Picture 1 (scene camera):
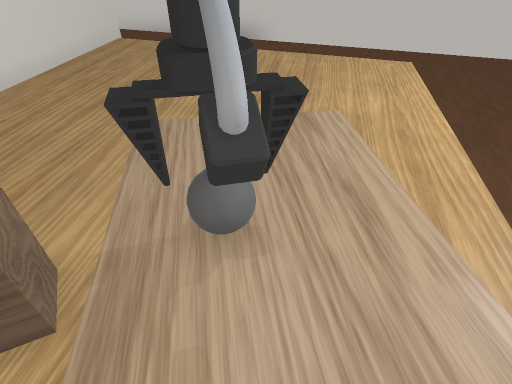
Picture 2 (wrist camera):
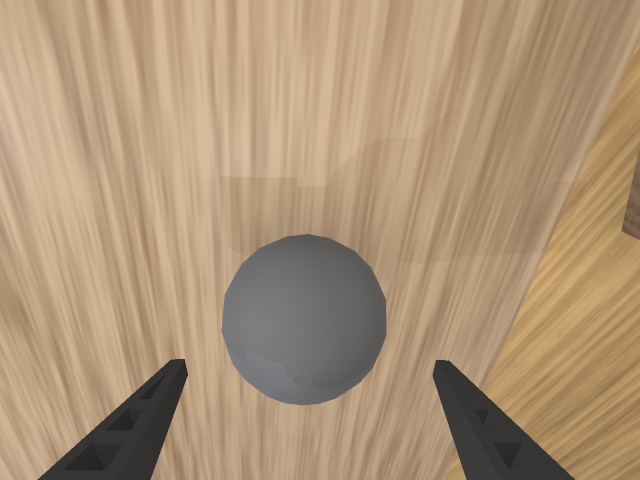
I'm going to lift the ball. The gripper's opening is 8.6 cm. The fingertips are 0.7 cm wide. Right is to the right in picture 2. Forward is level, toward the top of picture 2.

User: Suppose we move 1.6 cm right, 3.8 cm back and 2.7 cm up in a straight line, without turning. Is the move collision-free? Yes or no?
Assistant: Yes
